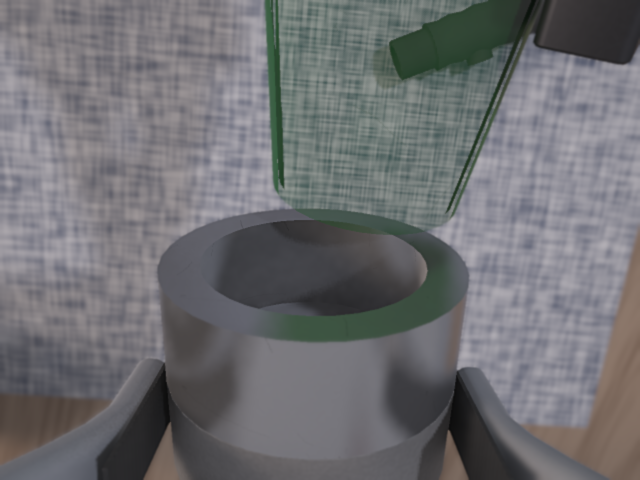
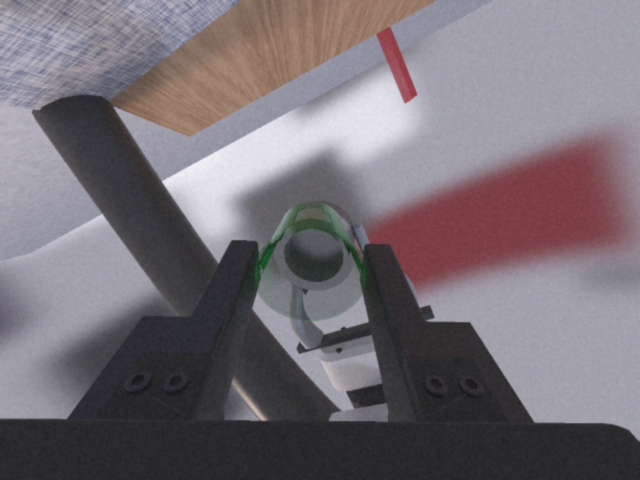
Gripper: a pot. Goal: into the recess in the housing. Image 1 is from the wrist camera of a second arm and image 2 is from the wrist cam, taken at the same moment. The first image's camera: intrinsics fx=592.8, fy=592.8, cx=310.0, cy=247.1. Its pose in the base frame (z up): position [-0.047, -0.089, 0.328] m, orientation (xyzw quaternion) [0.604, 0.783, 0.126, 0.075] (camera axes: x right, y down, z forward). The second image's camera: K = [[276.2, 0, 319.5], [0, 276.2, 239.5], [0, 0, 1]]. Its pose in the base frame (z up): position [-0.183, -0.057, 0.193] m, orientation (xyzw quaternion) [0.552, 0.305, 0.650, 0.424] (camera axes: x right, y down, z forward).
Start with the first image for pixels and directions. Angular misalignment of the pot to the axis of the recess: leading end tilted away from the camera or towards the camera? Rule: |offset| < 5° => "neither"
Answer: Away
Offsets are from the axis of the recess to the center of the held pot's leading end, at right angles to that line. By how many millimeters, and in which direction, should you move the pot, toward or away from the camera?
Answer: 18.7 mm toward the camera
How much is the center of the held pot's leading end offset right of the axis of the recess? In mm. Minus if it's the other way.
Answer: 8.5
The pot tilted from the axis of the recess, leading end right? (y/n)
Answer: No
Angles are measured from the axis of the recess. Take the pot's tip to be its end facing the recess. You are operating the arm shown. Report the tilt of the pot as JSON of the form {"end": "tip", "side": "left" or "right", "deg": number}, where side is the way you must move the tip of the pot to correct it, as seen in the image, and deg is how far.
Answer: {"end": "tip", "side": "right", "deg": 6}
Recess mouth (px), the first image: (313, 259)
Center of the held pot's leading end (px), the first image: (364, 187)
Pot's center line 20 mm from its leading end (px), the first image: (383, 82)
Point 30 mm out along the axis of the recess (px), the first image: (318, 71)
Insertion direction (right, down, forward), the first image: [-0.02, 0.92, 0.40]
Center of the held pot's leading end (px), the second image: (311, 230)
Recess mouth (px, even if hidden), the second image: (313, 256)
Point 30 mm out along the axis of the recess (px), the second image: (304, 284)
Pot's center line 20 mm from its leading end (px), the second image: (311, 248)
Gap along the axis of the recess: 6.8 mm
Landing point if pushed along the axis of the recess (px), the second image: (313, 225)
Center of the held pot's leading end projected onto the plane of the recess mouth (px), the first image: (362, 221)
